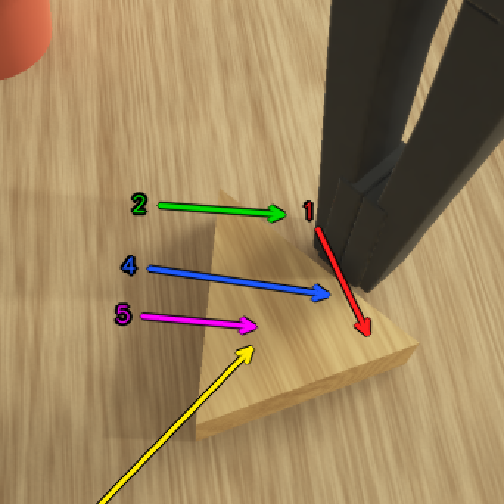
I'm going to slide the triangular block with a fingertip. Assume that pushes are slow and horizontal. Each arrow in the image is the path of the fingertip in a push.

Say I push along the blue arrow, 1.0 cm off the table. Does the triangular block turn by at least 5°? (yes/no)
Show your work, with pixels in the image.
The push goes from (149, 268) to (326, 294).
In the image, it goes mostly right.
The center of mass is at (274, 323).
The push's line passes above the center of mass.
Pushing right, above the center of mass, turns it clockwise.
Answer: yes
